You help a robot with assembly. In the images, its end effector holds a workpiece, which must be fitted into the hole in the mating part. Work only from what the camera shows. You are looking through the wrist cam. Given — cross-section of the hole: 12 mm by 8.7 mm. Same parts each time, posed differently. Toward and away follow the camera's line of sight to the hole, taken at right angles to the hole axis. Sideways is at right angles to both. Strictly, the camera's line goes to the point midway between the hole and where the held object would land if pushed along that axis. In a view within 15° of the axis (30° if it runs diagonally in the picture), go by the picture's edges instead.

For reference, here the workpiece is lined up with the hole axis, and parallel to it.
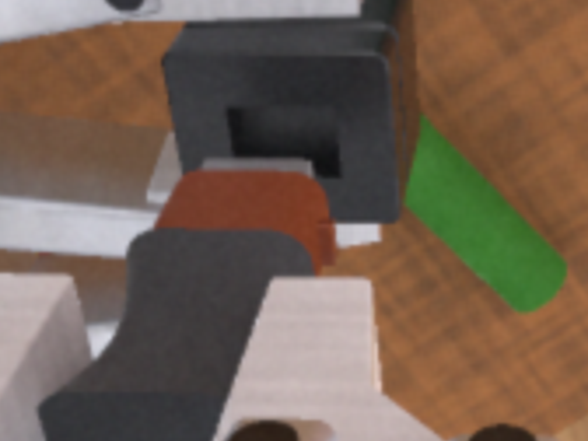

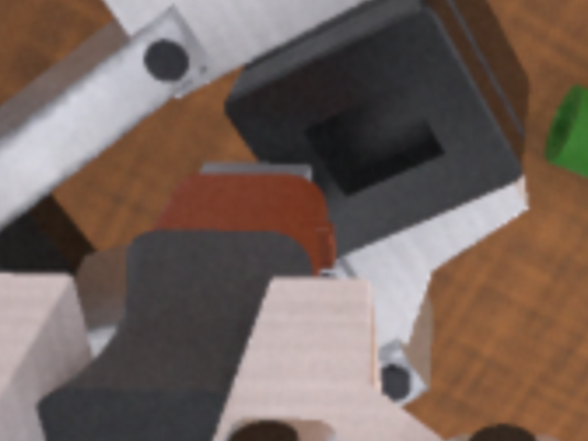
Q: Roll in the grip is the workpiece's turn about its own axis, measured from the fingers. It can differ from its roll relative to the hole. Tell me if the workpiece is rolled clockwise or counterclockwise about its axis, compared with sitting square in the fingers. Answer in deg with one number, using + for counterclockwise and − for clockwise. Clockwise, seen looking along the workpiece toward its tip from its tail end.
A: 0
